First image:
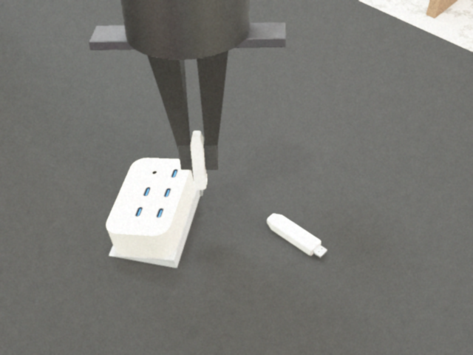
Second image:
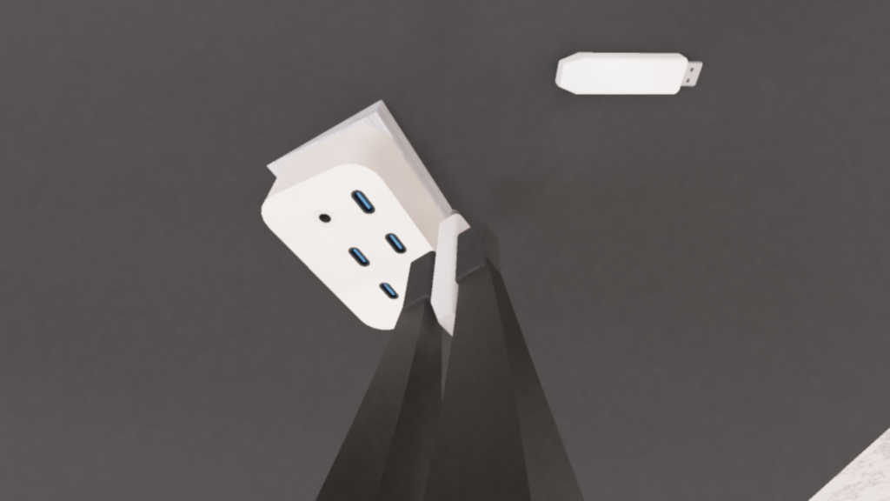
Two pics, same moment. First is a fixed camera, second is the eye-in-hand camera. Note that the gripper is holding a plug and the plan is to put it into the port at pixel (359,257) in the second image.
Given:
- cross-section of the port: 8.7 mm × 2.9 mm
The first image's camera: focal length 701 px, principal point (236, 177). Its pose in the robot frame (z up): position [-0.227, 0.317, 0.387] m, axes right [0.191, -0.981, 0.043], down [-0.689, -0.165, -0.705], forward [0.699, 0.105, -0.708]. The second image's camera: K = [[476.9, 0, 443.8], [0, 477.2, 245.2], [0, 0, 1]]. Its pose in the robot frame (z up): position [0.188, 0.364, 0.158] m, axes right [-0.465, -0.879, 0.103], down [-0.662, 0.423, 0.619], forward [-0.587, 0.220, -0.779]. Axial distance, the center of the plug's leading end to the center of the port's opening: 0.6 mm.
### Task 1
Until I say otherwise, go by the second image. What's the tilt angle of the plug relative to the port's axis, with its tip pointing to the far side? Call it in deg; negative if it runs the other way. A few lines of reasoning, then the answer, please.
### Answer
If it were straight, the plug would be seen about 40° from end-on
It's seen about 32° from end-on
Its tail end leans 40 - 32 = 8° to the near side, so its tip points to the far side
=> 8
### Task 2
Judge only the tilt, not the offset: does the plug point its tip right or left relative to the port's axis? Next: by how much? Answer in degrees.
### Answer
2° right
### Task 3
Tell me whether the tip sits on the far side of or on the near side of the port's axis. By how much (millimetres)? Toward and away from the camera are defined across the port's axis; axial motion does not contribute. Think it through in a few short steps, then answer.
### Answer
The second image: tip at (459, 218), port at (359, 257)
The first image: tip at (201, 192), port at (146, 191)
Let g be the gap along the axis, d the offset away from the second image's camera, and s the offset to the right in the second image
s ≈ 31.2 mm
In the second image it looks -19.5 mm out along the axis: 0.72 g + 0.69 d - 0.09 s = -19.5
In the first image it looks -11.5 mm out along the axis: 0.74 g - 0.28 d - 0.61 s = -11.5
Solving: g = 0.7 mm, d = -25.0 mm
=> 25.0 mm to the near side
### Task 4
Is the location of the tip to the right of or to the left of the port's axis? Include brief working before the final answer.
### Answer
Tip at (459, 218), port at (359, 257)
Gap along the axis ≈ 0.6 mm
Pushed straight in, it lands at (459, 217)
Its miss has a component of 92.7 px right
Scale that way ≈ 2.97 px/mm
Offset = 92.7 / 2.97 = 31.2 mm
=> right
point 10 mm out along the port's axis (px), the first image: (143, 181)
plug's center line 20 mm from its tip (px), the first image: (199, 169)
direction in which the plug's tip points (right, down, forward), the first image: [0.04, 0.80, 0.60]
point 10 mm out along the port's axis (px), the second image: (353, 277)
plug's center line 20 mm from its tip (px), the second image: (457, 255)
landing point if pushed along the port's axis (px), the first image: (201, 193)
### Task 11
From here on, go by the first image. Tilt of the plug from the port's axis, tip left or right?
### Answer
left
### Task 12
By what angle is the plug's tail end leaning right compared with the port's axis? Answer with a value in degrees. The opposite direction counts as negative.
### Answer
6
